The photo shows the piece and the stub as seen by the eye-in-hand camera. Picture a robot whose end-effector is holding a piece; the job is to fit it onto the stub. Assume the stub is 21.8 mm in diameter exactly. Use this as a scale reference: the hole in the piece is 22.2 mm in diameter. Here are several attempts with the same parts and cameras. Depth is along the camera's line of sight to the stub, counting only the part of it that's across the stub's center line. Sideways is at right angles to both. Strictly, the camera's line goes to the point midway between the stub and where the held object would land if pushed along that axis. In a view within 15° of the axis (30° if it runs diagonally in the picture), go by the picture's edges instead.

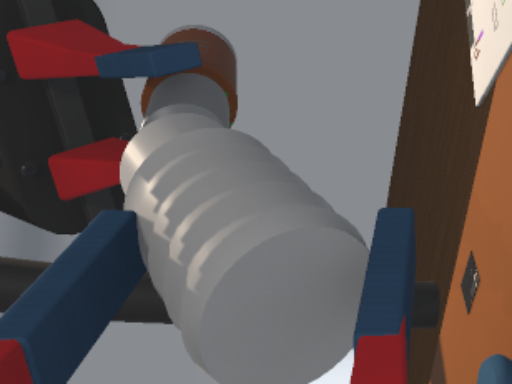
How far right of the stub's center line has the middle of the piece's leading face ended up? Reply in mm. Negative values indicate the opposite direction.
0.0
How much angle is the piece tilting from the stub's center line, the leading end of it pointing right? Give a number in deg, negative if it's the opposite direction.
-17
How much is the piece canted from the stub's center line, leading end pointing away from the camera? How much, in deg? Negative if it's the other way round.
5
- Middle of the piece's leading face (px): [181, 166]
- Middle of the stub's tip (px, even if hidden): [184, 146]
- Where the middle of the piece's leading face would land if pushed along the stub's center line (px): [184, 146]

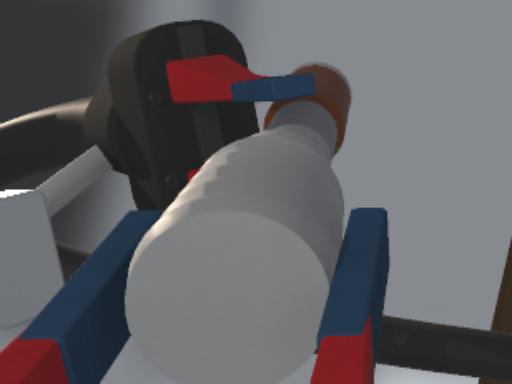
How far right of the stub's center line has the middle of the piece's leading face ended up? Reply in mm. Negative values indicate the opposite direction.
-1.7
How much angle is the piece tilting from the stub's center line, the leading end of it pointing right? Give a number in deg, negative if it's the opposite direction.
0
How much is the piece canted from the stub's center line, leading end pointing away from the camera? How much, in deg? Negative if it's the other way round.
6
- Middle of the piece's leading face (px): [278, 181]
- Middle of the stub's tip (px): [292, 162]
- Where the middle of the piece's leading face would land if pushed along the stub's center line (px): [291, 148]

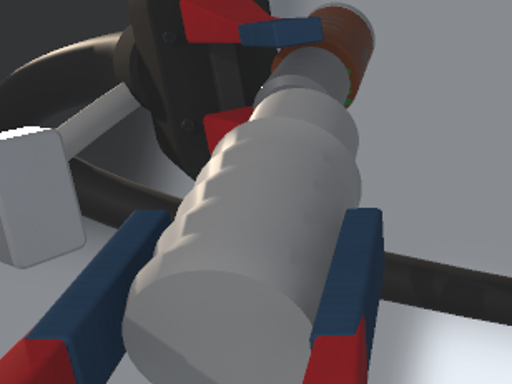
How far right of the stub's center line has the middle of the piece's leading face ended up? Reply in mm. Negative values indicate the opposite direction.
4.8
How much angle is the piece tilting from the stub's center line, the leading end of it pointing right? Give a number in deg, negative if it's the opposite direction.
-3
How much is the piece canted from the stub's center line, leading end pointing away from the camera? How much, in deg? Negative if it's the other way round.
-5
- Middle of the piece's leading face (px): [304, 137]
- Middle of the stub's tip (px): [293, 116]
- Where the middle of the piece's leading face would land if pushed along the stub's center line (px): [312, 120]

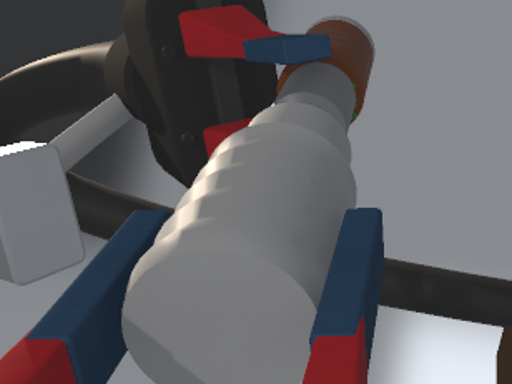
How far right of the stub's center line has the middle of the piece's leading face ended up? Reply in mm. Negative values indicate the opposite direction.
0.1
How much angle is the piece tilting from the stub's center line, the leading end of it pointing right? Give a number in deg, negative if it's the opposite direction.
0
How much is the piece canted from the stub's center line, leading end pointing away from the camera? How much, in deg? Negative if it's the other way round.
0
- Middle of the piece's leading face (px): [297, 152]
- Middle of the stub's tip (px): [304, 133]
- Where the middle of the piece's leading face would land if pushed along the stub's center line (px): [304, 133]

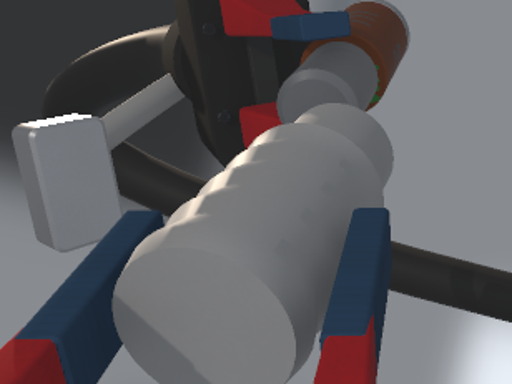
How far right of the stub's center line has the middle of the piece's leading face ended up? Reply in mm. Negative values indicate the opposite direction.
8.2
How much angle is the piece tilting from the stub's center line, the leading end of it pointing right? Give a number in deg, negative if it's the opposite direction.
5
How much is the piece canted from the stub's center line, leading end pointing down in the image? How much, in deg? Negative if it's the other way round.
0
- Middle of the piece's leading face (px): [341, 153]
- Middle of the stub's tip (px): [315, 111]
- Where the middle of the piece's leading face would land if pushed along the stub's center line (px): [349, 139]
